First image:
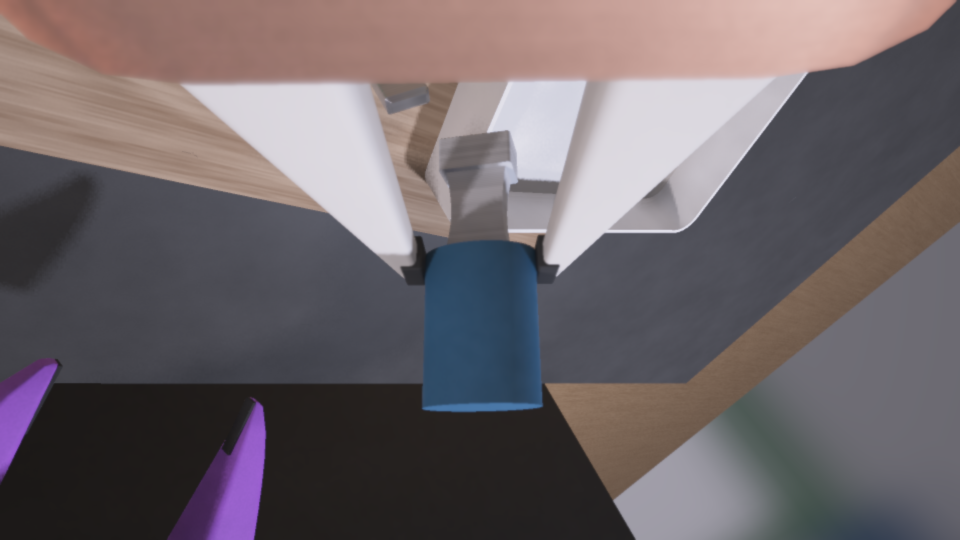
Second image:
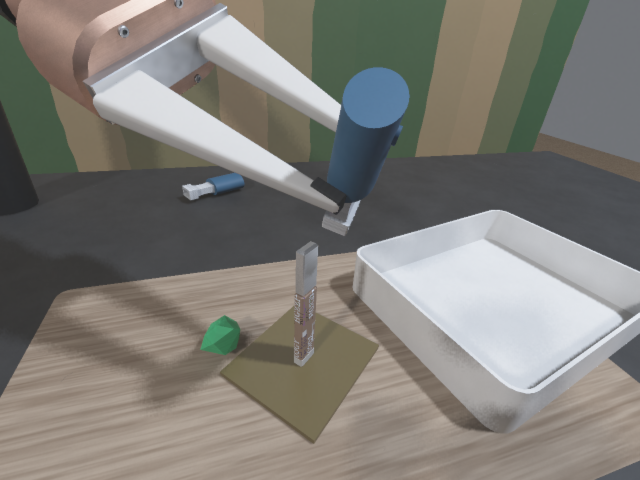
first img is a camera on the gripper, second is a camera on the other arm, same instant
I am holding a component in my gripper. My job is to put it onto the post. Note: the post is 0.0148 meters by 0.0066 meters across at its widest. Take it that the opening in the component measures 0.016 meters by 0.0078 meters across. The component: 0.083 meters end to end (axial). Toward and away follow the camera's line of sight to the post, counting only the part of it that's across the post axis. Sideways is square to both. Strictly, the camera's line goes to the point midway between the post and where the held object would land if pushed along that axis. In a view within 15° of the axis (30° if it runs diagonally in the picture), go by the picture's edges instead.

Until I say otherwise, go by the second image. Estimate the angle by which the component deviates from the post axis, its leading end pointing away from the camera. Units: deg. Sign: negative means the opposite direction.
31
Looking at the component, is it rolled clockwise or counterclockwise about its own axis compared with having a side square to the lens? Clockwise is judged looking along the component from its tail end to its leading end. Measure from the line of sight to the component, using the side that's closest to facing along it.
clockwise
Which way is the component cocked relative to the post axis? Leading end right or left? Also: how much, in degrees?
left, 5 degrees
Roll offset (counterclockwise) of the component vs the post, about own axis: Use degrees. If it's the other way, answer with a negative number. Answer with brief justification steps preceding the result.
Across its leading end, its midline runs from [328, 211] to [352, 220]
Matched to the post, that would run from [329, 209] to [350, 223]
So it's rolled about 14° counterclockwise
=> 14
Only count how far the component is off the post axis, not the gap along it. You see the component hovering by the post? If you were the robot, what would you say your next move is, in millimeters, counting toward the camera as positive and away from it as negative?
+7.8 mm
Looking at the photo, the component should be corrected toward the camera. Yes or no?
Yes
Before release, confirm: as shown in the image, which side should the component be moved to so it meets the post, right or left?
Left
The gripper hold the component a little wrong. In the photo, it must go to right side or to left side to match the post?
Left side
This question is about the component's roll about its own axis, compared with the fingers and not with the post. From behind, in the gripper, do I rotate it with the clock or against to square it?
with
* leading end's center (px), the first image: [478, 145]
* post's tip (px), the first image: [409, 102]
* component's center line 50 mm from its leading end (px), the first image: [480, 293]
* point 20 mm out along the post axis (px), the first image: [431, 137]
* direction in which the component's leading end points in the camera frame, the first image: [-0.01, -0.94, 0.33]
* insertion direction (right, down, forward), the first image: [-0.41, -0.69, 0.59]
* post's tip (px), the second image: [307, 246]
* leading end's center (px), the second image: [340, 216]
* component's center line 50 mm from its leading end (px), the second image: [357, 157]
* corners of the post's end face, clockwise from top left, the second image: [298, 249], [310, 240], [316, 243], [304, 252]
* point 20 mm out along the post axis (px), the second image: [308, 215]
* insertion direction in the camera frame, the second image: [-0.05, 0.85, 0.52]
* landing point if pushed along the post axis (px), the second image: [338, 241]
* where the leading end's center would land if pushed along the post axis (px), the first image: [458, 117]
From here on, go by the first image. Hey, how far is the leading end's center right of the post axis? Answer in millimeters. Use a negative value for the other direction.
10.6
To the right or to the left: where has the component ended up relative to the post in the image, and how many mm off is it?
To the right, 10.6 mm
